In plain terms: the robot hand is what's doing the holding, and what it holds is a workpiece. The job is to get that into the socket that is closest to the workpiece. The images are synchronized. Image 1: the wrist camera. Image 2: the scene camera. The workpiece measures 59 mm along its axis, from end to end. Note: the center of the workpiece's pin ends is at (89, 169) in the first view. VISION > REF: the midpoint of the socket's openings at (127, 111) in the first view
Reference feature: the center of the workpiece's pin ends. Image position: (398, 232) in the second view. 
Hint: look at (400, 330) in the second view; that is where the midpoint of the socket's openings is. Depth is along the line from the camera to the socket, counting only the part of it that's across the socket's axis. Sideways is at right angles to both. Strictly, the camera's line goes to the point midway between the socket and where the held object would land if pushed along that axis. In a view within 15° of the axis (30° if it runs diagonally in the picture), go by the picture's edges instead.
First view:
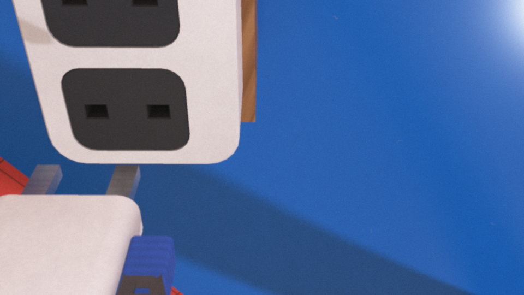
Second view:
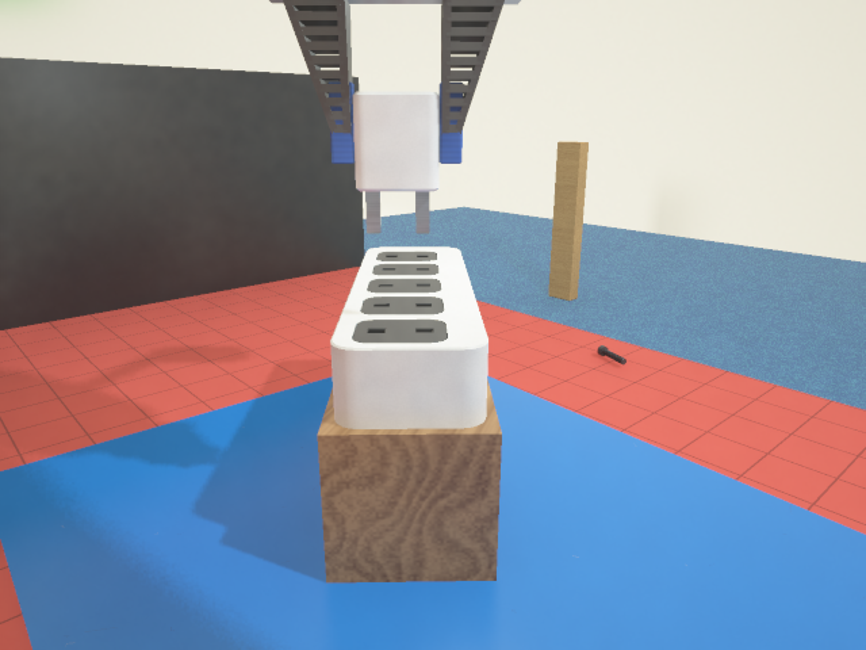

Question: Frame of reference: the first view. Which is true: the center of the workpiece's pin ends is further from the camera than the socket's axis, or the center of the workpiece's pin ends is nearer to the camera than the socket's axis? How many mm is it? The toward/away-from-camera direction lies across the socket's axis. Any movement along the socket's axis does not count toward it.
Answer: nearer, 7 mm

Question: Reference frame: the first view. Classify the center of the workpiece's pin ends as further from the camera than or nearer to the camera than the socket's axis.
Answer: nearer

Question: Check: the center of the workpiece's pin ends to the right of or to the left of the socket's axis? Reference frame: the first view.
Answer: left

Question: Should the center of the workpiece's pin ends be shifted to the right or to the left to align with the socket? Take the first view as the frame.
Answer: right
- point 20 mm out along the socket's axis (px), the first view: (114, 144)
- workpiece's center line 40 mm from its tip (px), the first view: (43, 279)
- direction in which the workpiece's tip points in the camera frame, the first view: [0.01, -0.58, 0.81]
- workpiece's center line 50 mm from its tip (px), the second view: (396, 115)
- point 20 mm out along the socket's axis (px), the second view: (399, 288)
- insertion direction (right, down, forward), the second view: [0.00, 0.95, 0.31]
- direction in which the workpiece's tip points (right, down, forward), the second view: [0.00, 0.95, 0.31]
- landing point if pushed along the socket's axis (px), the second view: (399, 325)
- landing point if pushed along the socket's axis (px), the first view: (122, 91)

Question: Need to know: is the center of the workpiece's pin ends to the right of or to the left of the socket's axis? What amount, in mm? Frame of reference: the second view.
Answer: 0 mm
